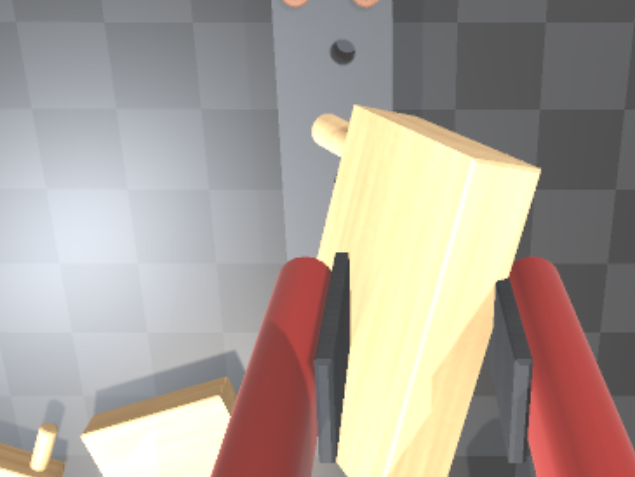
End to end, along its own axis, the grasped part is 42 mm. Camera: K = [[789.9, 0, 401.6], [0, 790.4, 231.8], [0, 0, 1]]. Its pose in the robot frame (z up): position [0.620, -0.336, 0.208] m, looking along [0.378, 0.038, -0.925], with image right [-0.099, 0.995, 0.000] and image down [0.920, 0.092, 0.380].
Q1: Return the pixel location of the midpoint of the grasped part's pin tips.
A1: (303, 223)
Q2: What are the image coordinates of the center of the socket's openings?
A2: (344, 119)
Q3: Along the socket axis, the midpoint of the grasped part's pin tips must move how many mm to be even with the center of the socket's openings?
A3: Hard to tell when looking along the axis: probably 50 to 70 mm. A look from the side would help.
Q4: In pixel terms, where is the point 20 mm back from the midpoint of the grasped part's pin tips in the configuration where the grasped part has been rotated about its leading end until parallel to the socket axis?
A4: (286, 278)
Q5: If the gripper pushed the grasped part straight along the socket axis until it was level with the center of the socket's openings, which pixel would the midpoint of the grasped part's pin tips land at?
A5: (334, 122)
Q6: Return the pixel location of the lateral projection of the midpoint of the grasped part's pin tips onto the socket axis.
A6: (317, 218)
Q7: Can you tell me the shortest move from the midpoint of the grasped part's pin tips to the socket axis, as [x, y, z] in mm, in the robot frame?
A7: [-1.0, 2.2, 0.0]
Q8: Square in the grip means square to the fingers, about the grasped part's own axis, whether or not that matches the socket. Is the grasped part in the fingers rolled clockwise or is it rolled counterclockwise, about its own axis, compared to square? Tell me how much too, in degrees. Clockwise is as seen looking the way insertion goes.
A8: 17 degrees clockwise
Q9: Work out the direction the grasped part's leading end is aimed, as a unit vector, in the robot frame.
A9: [0.04, -0.51, -0.86]
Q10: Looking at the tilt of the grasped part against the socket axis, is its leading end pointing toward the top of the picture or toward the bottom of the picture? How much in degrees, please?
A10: 1 degree up
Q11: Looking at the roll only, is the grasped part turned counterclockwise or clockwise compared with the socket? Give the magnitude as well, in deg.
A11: 17 degrees clockwise
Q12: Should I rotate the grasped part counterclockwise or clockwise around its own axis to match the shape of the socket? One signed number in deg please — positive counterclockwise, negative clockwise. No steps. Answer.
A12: 17
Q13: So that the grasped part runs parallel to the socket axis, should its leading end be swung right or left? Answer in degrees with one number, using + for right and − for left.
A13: 31
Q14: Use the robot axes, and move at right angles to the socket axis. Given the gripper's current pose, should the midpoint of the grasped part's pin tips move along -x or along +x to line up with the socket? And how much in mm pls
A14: 1.0 mm -x
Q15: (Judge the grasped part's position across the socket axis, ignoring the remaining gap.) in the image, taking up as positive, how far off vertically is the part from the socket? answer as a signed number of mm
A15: -0.8 mm
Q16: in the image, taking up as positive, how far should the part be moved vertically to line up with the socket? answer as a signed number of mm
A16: +0.8 mm
